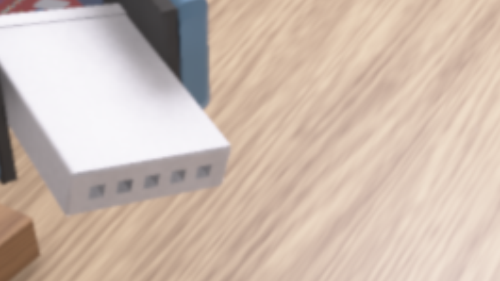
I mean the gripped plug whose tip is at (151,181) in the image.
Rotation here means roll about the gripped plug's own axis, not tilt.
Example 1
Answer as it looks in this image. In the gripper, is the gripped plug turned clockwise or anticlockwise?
Clockwise
